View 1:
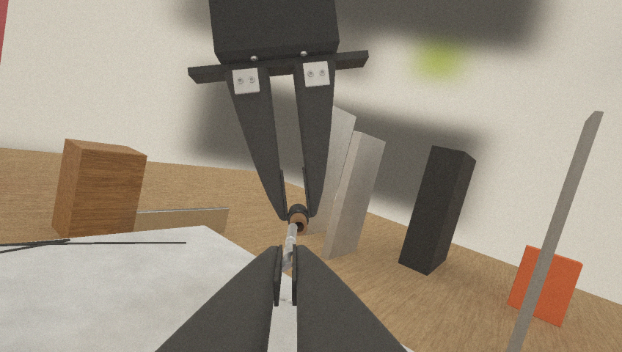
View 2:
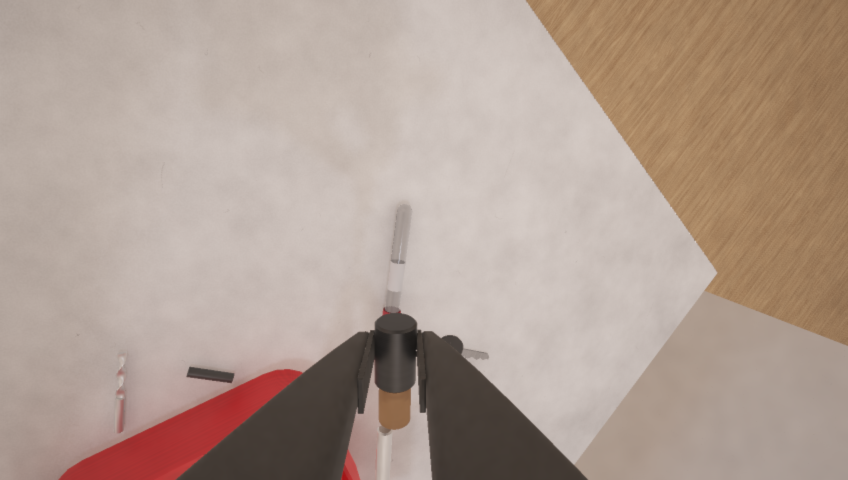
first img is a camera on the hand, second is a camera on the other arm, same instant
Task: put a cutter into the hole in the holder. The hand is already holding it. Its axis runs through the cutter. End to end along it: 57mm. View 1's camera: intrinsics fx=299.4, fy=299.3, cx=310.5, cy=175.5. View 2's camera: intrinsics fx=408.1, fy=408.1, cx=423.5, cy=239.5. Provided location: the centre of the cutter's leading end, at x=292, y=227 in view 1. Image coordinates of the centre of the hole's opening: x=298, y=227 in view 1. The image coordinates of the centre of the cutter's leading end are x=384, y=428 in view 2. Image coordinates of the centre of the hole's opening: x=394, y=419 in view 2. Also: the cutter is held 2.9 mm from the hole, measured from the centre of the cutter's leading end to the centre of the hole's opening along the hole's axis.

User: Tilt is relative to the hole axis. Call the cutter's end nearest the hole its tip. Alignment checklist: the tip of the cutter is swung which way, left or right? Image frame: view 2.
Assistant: right
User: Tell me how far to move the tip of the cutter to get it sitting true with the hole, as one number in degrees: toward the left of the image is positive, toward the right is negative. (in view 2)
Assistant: 2°
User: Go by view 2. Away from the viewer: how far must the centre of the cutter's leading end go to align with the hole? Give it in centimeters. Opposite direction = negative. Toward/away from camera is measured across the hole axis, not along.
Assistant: 0.13
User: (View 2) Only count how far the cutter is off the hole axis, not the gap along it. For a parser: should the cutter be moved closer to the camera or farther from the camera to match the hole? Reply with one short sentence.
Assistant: It should be moved farther from the camera.
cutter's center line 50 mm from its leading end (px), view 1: x=287, y=260
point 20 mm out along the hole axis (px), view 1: x=298, y=237
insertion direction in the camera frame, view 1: [-0.05, -0.11, 0.99]
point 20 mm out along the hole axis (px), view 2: x=393, y=464
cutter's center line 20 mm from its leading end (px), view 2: x=382, y=474
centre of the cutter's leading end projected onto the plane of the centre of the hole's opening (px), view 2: x=385, y=422
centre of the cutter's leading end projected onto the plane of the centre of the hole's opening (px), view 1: x=292, y=225
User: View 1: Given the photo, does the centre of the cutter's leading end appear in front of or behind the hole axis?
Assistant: in front
